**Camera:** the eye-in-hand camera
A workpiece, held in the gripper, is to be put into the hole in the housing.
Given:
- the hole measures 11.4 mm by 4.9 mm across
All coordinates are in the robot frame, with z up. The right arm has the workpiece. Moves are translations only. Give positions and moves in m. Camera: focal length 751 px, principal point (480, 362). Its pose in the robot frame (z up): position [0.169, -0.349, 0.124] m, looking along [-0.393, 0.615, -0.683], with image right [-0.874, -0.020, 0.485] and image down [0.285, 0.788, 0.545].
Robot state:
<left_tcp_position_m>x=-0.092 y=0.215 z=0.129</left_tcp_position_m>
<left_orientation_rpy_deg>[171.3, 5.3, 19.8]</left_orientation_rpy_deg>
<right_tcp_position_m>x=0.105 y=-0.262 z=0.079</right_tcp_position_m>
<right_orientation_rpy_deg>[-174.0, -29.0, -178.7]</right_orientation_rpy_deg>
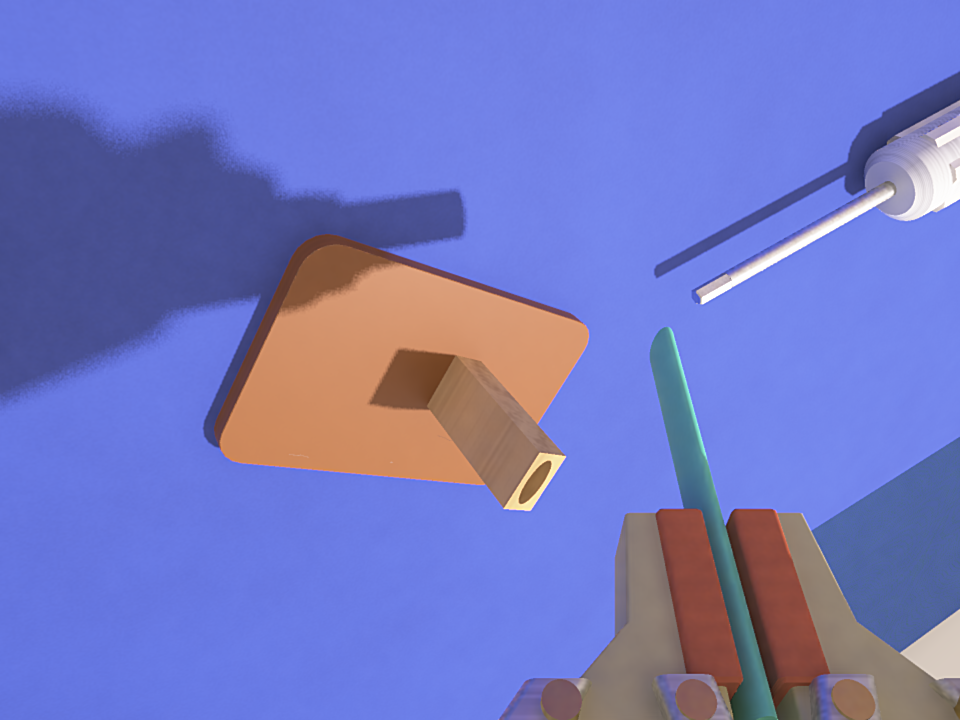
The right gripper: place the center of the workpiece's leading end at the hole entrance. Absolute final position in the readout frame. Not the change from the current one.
x=0.126 y=-0.232 z=0.073

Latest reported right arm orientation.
[-174.0, -29.0, -178.7]

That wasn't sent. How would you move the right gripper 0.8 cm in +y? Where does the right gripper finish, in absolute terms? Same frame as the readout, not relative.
x=0.105 y=-0.254 z=0.079
